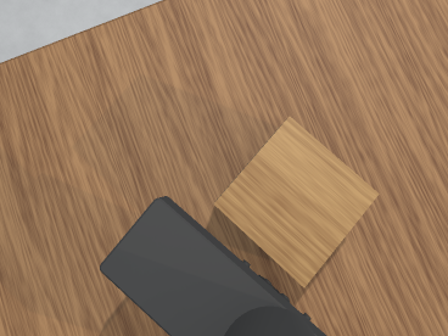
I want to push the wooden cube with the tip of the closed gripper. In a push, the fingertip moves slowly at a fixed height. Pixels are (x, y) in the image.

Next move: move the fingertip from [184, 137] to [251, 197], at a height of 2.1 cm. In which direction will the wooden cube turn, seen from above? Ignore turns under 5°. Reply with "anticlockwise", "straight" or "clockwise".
anticlockwise
